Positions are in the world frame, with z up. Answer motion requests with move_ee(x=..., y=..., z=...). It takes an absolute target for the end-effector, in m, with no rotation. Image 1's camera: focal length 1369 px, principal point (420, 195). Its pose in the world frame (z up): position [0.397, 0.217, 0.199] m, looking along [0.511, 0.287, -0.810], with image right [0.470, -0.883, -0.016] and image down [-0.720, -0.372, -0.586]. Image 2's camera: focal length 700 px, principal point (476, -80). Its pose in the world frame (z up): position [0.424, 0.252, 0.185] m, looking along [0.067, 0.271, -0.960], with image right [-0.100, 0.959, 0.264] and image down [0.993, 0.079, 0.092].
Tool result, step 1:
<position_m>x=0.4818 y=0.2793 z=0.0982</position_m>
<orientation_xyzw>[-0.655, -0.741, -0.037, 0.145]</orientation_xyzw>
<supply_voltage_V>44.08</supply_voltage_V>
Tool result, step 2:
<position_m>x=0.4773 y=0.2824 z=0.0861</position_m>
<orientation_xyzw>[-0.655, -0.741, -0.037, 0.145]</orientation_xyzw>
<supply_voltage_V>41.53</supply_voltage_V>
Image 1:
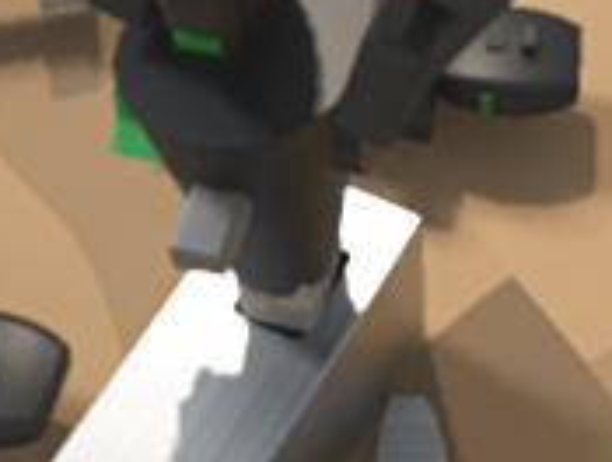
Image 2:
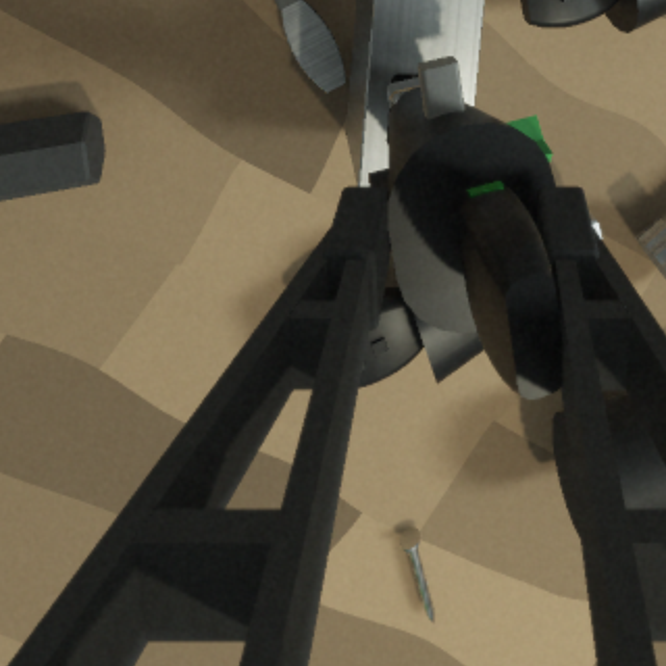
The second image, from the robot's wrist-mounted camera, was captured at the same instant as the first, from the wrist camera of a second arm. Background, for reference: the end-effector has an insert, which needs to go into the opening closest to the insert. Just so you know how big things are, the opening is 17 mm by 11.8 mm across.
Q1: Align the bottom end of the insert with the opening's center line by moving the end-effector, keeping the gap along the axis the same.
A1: move_ee(x=0.4769, y=0.2824, z=0.0861)
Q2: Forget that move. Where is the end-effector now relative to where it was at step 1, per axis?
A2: x=-0.0045 y=0.0031 z=-0.0121
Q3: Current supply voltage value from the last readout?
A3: 41.53 V
